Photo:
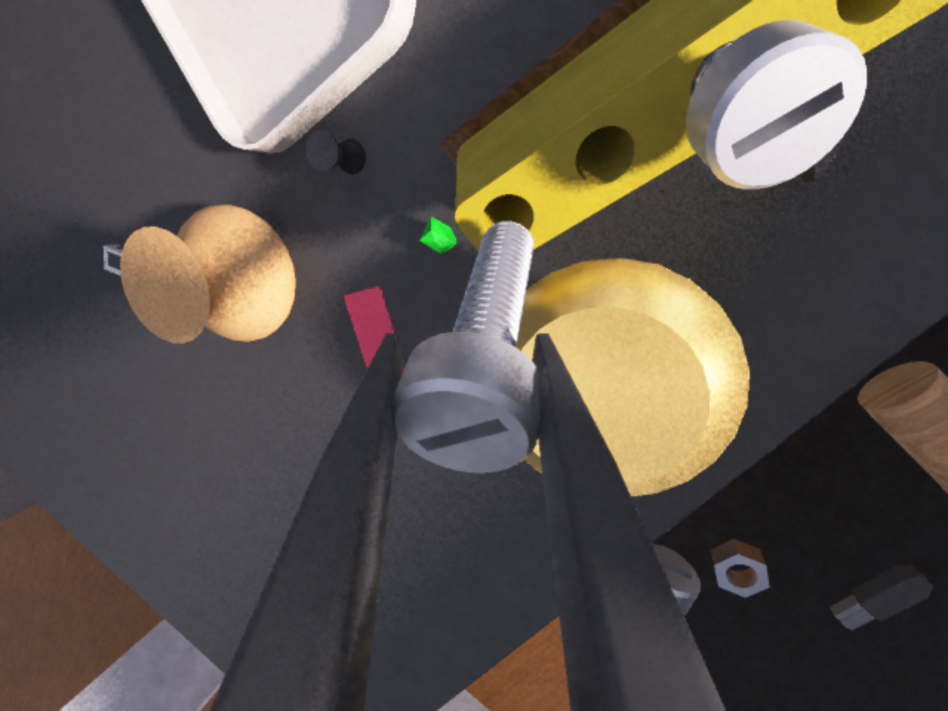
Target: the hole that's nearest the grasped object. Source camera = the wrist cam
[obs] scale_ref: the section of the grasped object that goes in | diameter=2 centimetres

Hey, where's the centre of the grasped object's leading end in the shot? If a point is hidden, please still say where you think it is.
[508, 243]
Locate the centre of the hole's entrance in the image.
[507, 219]
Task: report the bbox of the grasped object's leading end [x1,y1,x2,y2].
[484, 222, 531, 263]
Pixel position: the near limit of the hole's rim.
[504, 194]
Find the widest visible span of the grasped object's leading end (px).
47 px
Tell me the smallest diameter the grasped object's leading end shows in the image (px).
41 px
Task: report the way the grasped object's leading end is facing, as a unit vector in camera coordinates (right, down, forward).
[0.19, -0.71, 0.68]
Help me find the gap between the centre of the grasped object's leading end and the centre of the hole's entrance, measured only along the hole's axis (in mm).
12.9 mm
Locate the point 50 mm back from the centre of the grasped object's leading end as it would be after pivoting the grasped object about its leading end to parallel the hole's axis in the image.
[518, 331]
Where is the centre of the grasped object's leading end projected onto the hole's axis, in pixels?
[509, 236]
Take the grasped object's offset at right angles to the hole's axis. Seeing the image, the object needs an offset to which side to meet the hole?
The right
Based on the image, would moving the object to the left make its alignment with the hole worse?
Yes
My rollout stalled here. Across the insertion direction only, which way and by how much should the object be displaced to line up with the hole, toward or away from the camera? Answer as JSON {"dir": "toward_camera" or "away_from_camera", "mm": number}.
{"dir": "toward_camera", "mm": 3.0}
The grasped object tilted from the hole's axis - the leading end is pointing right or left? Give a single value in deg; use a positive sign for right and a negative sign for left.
11
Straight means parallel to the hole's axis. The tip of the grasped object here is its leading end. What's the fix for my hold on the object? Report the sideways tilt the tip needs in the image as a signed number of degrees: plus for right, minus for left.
-11°
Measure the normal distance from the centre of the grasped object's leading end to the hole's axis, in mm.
3.1 mm
